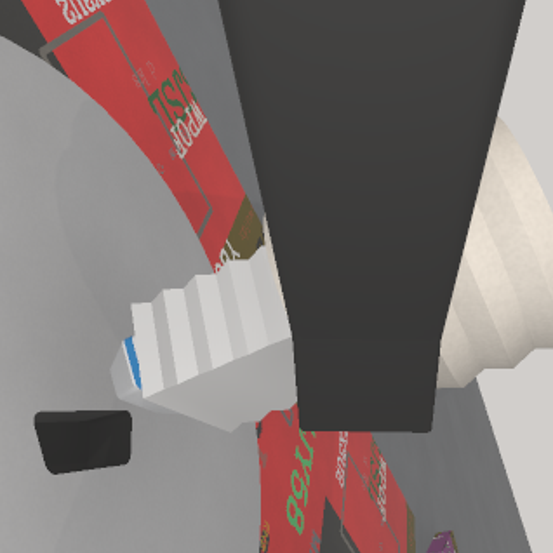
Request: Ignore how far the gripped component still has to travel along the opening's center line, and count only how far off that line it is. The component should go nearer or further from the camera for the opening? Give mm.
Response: Nearer, 5.3 mm.
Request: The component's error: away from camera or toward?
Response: Away from the camera.
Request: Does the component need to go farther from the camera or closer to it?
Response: Closer to the camera, by 5.3 mm.
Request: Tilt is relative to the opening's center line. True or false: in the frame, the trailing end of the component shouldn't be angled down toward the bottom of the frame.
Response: False
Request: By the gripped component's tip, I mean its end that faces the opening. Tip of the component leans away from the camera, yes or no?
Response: No
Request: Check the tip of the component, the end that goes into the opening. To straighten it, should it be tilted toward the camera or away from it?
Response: Away from it
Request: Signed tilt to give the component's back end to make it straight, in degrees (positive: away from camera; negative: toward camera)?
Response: -4°
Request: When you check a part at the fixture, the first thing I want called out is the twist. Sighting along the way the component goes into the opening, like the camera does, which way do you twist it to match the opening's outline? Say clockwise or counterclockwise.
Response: counterclockwise
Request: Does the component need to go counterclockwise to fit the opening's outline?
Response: Yes
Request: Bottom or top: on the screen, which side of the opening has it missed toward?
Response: top
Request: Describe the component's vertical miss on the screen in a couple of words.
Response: Too far up
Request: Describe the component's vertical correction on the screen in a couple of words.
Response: Move it down
